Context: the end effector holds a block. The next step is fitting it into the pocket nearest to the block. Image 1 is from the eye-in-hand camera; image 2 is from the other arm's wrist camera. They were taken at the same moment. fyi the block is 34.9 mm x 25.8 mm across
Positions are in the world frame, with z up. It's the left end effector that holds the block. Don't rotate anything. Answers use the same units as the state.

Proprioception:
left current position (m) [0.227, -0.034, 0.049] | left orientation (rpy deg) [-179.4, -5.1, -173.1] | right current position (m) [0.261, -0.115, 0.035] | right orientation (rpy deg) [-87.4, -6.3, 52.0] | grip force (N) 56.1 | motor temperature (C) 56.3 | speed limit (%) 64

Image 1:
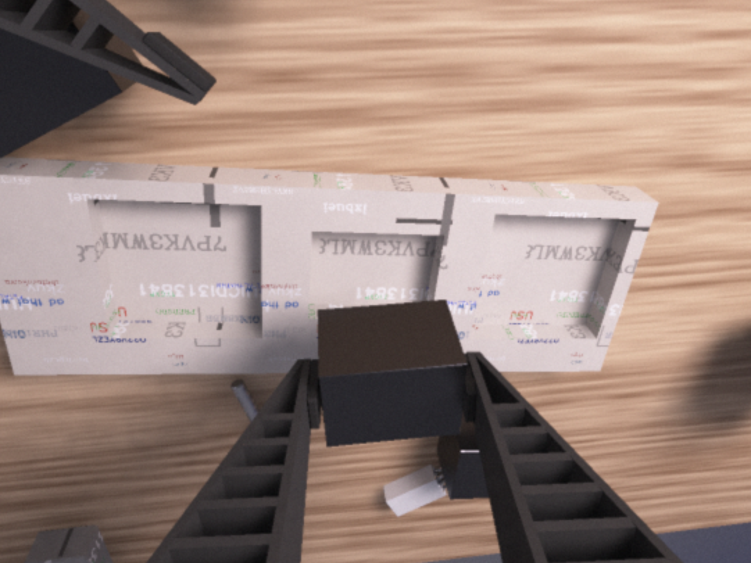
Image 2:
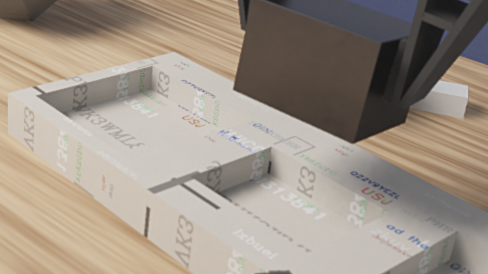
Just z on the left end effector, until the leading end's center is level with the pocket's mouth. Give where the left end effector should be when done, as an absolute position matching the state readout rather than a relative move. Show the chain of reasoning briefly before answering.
Now at [0.227, -0.034, 0.049]
Move by [0.000, 0.000, -0.023]
x: 0.227 + 0.000 = 0.227
y: -0.034 + 0.000 = -0.034
z: 0.049 - 0.023 = 0.026
=> [0.227, -0.034, 0.026]
